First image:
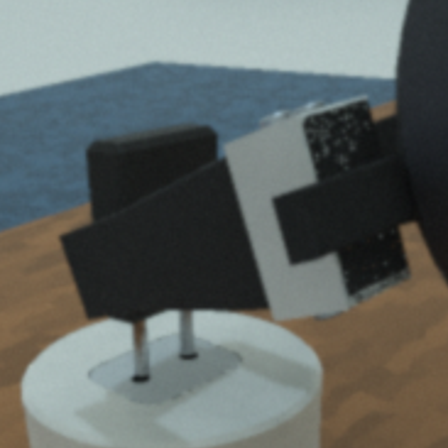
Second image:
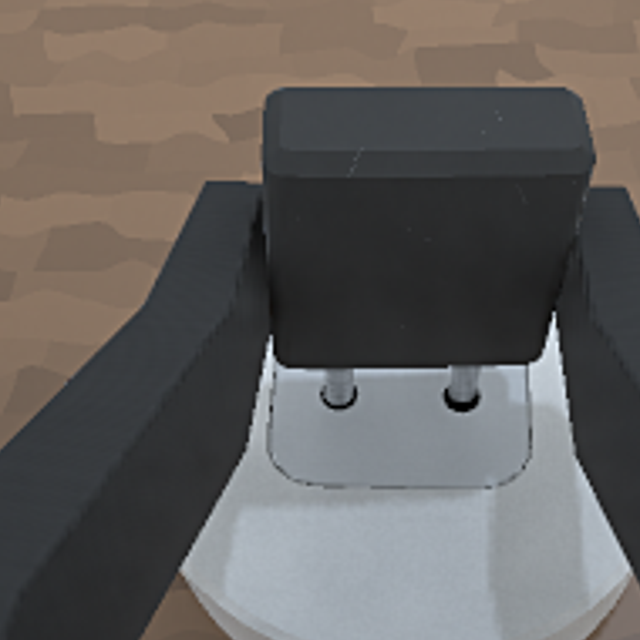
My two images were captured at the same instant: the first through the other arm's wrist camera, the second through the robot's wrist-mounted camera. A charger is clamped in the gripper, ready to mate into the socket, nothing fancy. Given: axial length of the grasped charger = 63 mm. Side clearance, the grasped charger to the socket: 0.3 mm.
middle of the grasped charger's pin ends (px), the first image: (165, 364)
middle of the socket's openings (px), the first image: (165, 366)
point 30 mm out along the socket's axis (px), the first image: (158, 267)
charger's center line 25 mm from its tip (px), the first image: (160, 279)
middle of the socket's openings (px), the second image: (400, 395)
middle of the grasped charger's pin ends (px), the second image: (400, 393)
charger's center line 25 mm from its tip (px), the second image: (409, 306)
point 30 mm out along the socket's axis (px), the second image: (397, 298)
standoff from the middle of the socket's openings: 0.9 mm
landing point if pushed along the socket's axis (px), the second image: (400, 396)
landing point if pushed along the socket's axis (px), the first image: (165, 366)

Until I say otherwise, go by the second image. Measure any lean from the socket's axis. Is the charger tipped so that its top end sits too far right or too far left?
right

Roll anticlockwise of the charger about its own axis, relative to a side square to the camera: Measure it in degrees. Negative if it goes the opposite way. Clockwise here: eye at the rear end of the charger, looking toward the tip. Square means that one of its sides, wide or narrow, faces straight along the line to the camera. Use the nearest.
8

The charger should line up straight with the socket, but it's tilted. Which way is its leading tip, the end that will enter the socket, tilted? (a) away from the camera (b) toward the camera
b

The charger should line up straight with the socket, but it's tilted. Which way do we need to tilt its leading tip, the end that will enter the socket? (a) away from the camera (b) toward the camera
a

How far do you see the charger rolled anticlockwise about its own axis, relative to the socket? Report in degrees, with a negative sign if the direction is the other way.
5

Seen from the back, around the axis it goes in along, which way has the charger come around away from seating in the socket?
Counterclockwise

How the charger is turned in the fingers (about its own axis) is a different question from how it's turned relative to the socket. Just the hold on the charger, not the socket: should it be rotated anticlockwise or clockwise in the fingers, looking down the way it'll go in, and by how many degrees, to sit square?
Clockwise, 5°

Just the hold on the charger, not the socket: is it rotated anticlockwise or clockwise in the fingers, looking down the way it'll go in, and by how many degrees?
Anticlockwise, 5°
